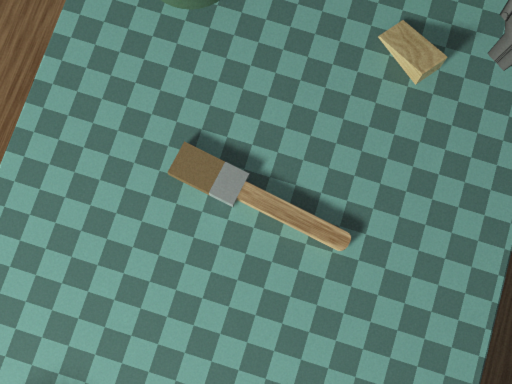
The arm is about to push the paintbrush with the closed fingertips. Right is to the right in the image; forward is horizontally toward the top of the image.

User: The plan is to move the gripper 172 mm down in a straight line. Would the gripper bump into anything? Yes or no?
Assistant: Yes
